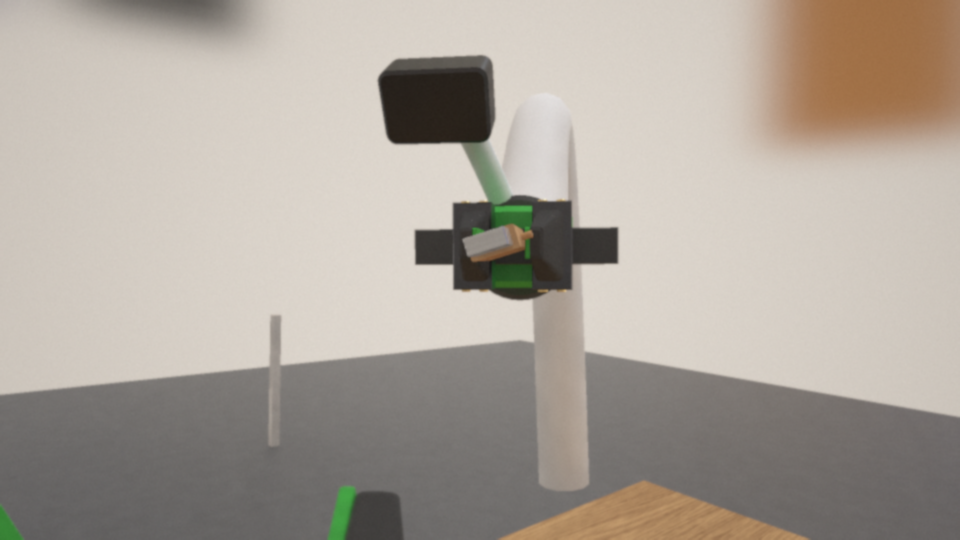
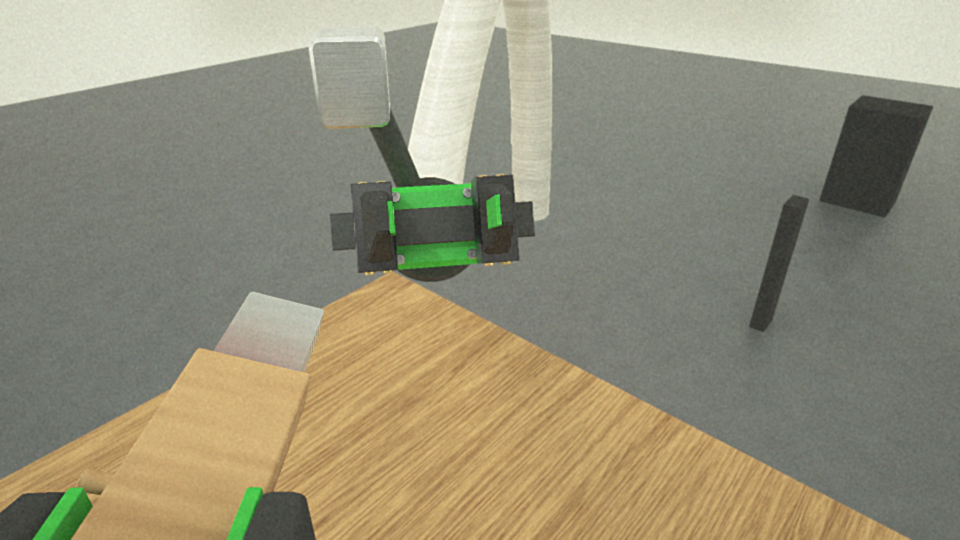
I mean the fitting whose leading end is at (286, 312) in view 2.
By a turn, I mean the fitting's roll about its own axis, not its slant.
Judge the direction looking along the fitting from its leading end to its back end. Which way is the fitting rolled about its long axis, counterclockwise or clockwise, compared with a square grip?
counterclockwise
